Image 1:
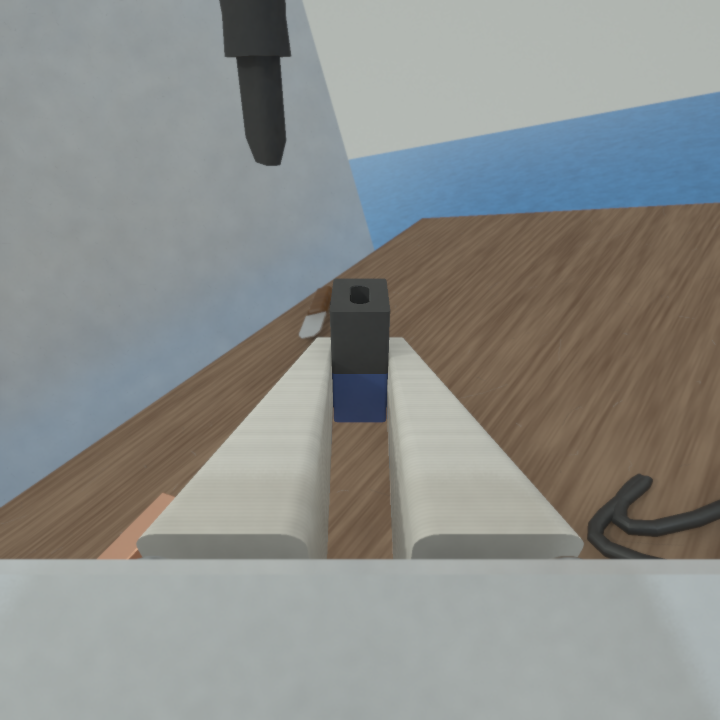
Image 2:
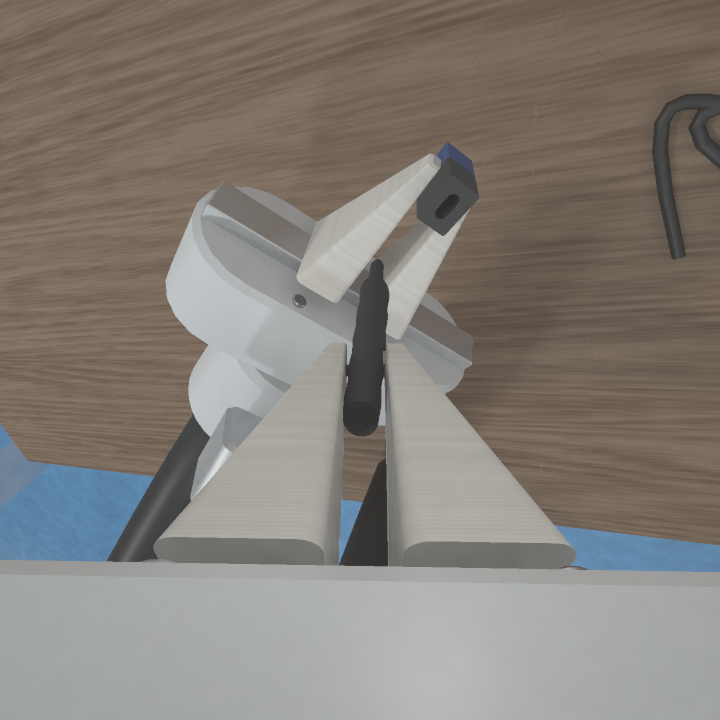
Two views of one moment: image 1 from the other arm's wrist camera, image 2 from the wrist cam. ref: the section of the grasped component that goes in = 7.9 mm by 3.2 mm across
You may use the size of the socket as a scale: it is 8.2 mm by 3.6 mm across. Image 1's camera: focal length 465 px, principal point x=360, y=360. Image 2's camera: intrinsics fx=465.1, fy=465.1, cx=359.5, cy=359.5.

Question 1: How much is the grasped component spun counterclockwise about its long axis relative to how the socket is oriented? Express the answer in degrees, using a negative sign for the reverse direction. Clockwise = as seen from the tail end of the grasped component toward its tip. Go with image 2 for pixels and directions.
34
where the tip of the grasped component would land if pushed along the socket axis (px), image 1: x=284, y=329
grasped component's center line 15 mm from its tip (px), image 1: x=254, y=21
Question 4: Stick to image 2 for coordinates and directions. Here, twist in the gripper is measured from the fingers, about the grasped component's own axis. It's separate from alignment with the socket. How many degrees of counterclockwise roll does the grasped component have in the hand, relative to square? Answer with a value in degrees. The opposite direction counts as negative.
0
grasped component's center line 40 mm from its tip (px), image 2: x=364, y=386
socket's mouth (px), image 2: x=447, y=207
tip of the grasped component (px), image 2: x=377, y=267
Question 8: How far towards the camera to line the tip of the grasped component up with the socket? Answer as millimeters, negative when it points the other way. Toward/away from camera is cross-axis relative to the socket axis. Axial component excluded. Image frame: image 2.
3.4
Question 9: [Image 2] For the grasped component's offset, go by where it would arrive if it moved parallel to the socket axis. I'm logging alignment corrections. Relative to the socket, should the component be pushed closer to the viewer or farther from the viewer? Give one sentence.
It should be pushed closer to the viewer.
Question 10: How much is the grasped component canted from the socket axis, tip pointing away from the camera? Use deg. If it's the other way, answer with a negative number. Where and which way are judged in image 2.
0
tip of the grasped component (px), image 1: x=267, y=163
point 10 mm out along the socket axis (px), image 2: x=448, y=225
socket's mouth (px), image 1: x=360, y=293
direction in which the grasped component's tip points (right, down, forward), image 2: [0.09, -0.70, 0.71]
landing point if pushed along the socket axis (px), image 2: x=383, y=219
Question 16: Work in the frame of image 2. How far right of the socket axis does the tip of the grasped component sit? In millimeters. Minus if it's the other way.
-17.8
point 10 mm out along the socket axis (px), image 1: x=360, y=240
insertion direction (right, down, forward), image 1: [0.00, 0.85, 0.53]
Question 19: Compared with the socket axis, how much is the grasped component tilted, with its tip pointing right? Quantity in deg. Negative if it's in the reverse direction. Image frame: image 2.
0
